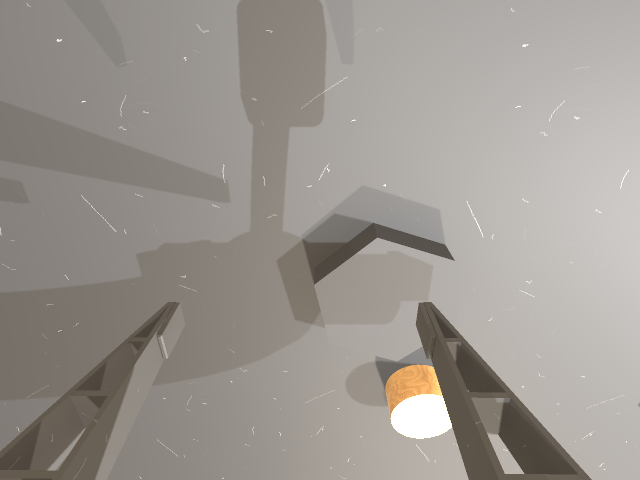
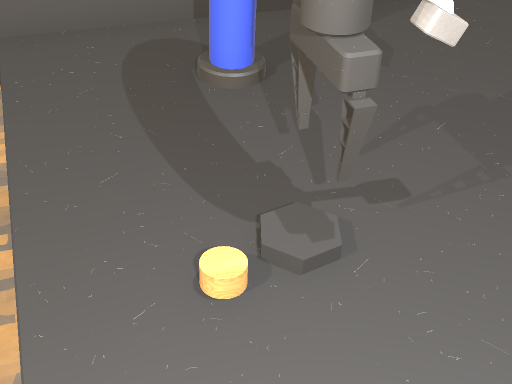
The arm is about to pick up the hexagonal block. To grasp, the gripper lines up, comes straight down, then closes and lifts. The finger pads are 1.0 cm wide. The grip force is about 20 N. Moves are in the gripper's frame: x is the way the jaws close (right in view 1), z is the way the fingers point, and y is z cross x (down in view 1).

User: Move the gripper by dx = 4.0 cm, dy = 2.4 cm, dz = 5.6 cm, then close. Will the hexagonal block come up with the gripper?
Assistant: Yes.
